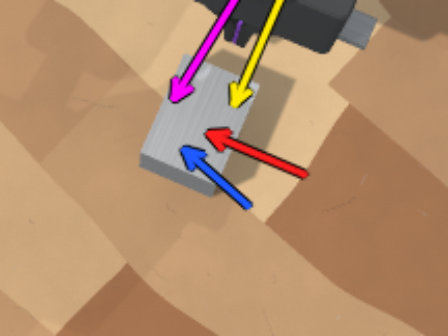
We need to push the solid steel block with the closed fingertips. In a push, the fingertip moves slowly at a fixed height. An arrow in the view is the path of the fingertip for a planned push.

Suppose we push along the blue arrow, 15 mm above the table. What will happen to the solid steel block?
It slides, and turns clockwise by about 35° (seen from above).
